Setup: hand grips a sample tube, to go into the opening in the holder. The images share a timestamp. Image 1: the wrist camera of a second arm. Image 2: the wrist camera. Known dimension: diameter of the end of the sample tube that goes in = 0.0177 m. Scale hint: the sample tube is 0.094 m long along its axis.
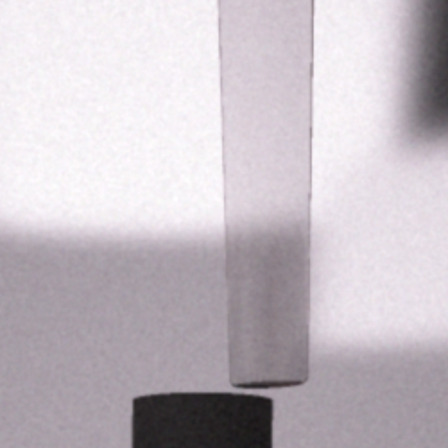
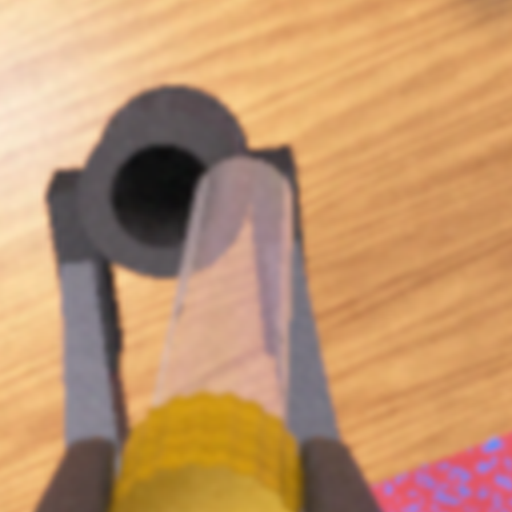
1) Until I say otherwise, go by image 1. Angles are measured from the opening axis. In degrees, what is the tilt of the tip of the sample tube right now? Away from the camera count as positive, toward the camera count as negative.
+15°
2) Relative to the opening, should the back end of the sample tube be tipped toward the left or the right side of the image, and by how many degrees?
Toward the right side, 3 degrees
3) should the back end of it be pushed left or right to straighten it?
right
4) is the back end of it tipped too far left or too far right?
left
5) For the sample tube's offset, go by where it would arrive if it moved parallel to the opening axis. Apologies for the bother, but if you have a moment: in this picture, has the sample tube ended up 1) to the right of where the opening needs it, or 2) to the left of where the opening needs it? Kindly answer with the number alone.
1
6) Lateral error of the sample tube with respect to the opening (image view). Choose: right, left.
Right
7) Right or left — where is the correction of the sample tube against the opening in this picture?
Left
